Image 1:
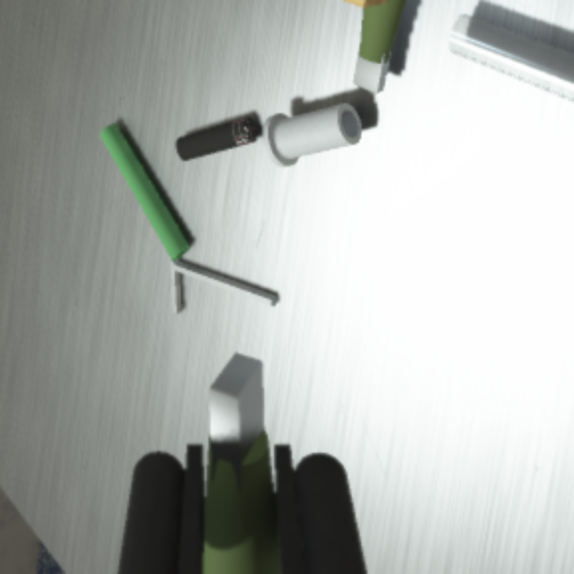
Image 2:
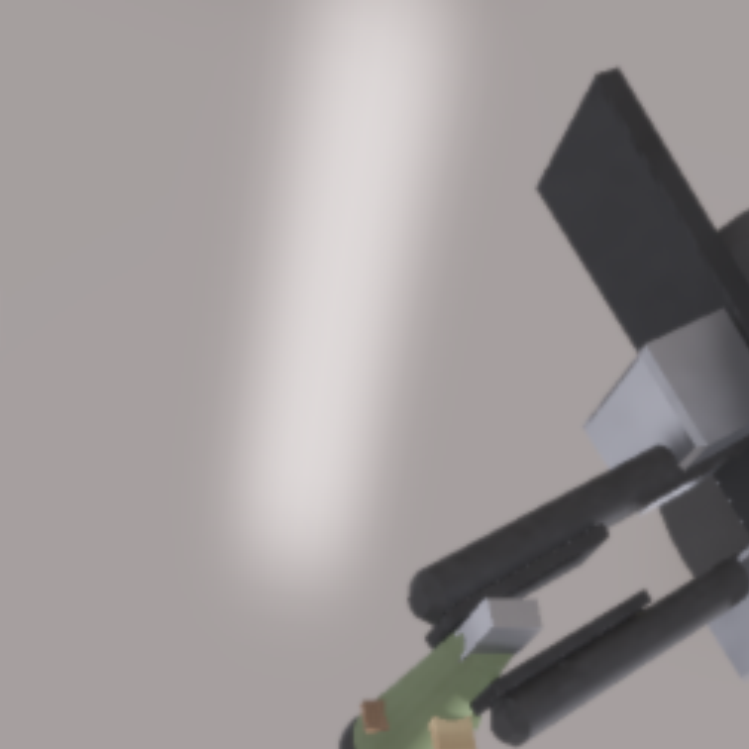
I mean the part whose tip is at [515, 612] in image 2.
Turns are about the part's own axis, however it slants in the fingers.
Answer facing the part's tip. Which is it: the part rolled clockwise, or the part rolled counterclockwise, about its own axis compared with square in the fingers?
clockwise

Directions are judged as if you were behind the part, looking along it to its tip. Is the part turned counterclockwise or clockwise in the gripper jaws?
counterclockwise

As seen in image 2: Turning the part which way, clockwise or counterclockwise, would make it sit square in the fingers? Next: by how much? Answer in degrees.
counterclockwise, 26°

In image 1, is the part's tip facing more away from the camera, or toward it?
toward

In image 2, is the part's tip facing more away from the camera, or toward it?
toward

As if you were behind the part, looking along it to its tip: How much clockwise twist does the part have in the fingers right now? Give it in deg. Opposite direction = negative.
-26
